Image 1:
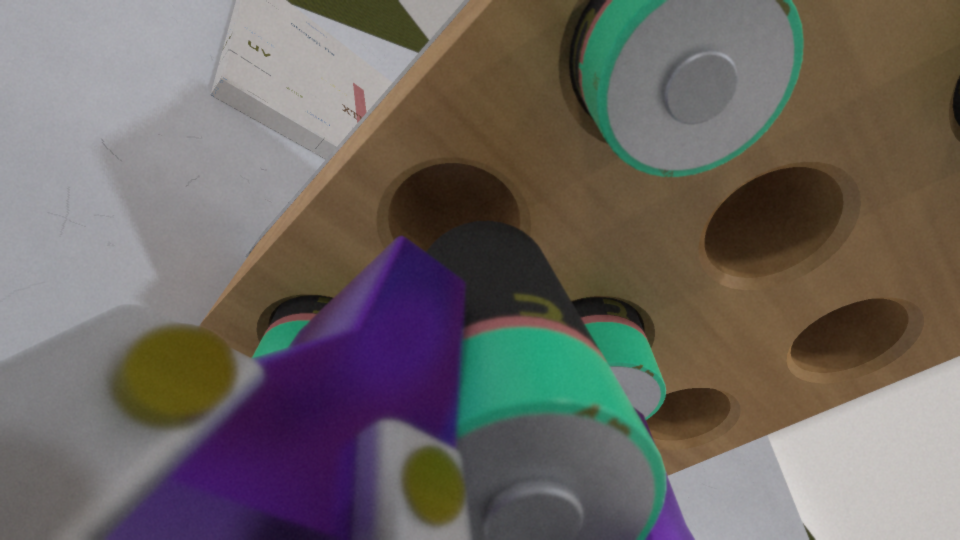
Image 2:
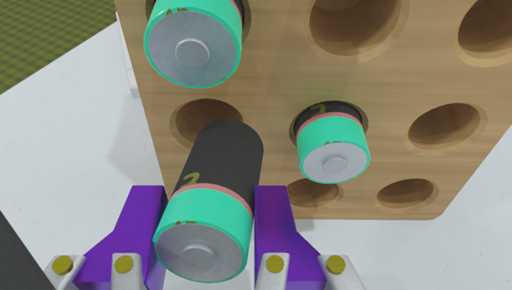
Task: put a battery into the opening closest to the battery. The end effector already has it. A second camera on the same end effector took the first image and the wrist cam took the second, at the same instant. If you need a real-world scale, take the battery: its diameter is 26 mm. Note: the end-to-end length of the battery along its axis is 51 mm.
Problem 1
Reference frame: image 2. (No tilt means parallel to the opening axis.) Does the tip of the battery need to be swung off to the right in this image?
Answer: No.

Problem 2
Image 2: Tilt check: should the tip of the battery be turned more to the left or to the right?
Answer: left

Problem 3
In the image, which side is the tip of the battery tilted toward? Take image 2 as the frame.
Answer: Right

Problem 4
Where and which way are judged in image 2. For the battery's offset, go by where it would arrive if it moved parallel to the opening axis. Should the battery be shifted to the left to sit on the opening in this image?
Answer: Yes

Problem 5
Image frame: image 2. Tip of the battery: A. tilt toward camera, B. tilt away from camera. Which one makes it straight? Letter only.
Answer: A
